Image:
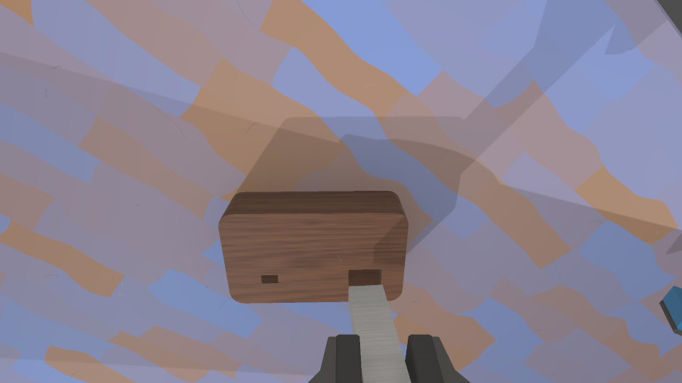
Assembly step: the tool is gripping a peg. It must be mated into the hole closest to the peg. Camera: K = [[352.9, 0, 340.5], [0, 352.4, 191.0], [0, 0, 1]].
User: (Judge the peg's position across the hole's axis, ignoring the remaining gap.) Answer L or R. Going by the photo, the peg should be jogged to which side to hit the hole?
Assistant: R
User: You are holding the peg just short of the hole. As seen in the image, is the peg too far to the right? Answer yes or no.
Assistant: No
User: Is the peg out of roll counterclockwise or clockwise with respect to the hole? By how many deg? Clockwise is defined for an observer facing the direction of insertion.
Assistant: 0.0 degrees
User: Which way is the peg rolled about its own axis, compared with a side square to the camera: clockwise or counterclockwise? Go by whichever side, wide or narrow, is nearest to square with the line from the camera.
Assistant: Clockwise
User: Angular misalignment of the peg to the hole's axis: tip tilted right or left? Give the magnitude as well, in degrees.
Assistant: 3.6 degrees left
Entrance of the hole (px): [365, 277]
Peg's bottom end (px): [365, 293]
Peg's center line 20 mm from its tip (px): [373, 328]
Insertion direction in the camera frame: [-0.02, -0.43, 0.90]
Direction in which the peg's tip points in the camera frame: [-0.08, -0.41, 0.91]
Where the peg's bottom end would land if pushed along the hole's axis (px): [363, 280]
